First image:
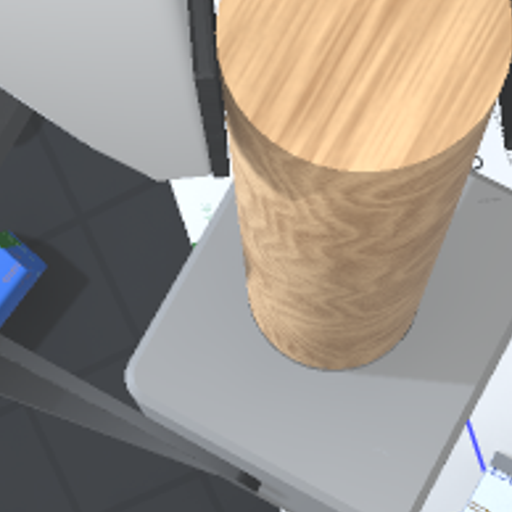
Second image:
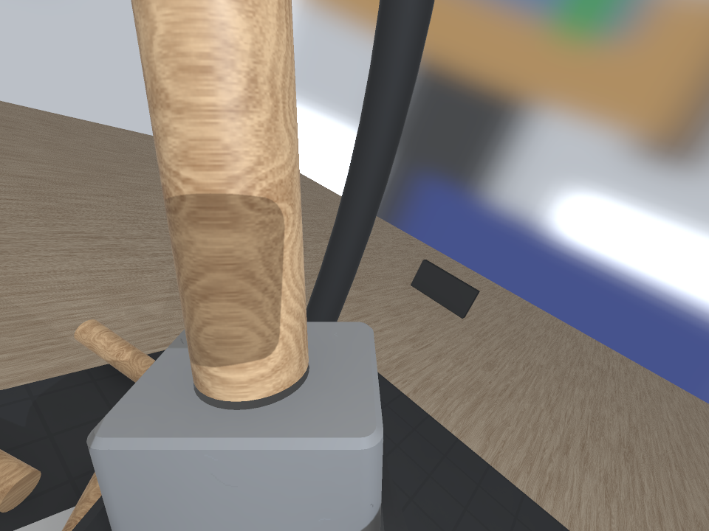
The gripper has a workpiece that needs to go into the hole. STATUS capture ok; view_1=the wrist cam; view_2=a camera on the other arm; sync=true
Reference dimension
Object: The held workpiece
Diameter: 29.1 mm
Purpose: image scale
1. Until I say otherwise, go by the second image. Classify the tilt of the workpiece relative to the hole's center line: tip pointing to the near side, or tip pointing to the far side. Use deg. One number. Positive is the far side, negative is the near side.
-0.1
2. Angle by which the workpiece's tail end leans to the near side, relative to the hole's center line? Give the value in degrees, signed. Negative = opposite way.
-0.1
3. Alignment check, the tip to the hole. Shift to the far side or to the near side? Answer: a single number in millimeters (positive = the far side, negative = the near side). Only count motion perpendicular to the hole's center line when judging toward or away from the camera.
0
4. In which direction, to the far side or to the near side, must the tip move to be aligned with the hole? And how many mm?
0 mm
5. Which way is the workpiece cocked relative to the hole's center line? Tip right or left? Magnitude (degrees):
0.1° right
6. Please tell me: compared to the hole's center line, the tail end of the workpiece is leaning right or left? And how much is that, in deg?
0.1° left
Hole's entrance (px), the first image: [333, 287]
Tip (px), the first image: [333, 284]
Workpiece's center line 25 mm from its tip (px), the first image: [338, 246]
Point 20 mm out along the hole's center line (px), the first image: [337, 258]
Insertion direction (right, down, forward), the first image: [0.05, 0.20, 0.98]
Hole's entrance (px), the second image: [253, 371]
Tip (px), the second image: [252, 364]
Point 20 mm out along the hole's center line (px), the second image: [246, 302]
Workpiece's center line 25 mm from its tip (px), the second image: [243, 275]
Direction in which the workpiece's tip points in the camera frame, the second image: [0.00, 0.95, 0.31]
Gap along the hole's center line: 2 mm
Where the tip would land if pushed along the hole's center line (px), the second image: [253, 372]
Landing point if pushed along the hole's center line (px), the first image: [333, 287]
